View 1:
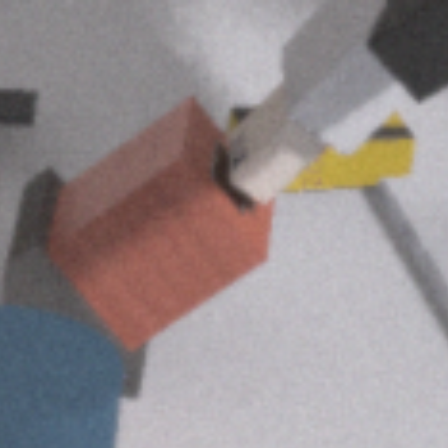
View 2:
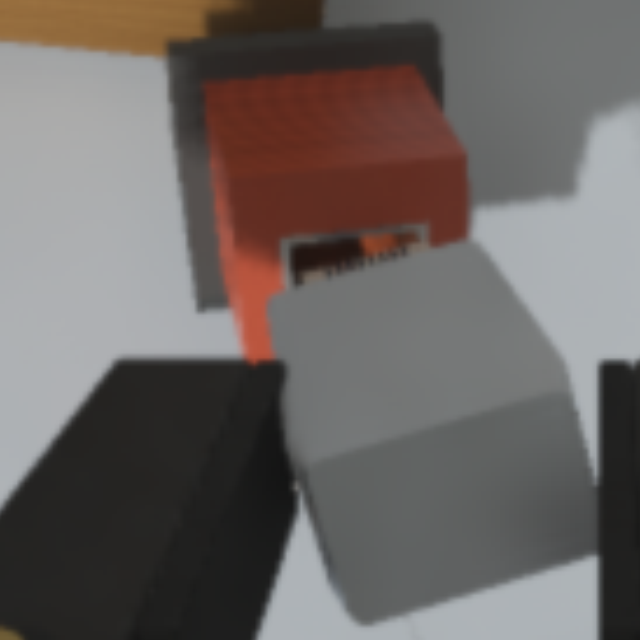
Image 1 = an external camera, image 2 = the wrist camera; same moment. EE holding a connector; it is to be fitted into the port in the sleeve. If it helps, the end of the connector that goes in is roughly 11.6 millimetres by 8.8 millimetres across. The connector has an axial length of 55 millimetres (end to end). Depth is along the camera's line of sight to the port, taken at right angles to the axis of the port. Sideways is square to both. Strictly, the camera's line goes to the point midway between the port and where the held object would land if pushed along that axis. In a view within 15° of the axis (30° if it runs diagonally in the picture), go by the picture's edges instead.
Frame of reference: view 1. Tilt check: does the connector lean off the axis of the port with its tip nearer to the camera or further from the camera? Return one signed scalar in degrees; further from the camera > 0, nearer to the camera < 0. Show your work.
If it were straight, the connector would be seen about 72° from end-on
It's seen about 65° from end-on
Its tail end leans 72 - 65 = 7° nearer to the camera, so its tip points further from the camera
So: 7
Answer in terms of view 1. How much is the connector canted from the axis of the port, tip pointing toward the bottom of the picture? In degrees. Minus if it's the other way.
10
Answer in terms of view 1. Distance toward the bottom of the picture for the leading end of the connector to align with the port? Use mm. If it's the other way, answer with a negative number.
-0.7
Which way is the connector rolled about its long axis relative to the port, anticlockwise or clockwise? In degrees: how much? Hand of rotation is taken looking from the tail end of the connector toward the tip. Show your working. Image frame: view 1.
Across its tip, its midline runs from (222,156) to (267,186)
Matched to the port, that would run from (223,153) to (267,189)
So it's rolled about 11° anticlockwise
So: anticlockwise, 11 degrees
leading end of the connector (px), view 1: (245,171)
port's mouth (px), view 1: (229,176)
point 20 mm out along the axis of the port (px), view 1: (339,100)
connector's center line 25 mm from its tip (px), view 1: (359,56)
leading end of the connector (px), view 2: (373,290)
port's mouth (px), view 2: (356,271)
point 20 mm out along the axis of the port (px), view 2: (396,374)
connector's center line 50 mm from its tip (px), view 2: (450,482)
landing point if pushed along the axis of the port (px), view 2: (370,281)
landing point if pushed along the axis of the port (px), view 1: (234,178)
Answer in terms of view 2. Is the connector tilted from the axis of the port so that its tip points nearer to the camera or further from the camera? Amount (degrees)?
further, 12 degrees
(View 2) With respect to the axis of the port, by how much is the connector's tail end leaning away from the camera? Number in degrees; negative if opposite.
-12
